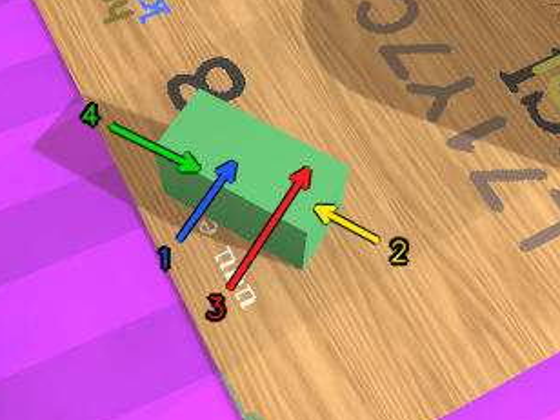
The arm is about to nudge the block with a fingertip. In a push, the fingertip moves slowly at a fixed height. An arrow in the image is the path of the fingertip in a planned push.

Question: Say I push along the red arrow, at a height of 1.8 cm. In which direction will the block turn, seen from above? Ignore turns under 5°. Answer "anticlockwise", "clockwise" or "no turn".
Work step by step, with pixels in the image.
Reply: The push goes from (230, 287) to (307, 170).
In the image, it goes mostly up.
The center of mass is at (251, 180).
The push's line passes right of the center of mass.
Pushing up, right of the center of mass, turns it counterclockwise.
Answer: anticlockwise
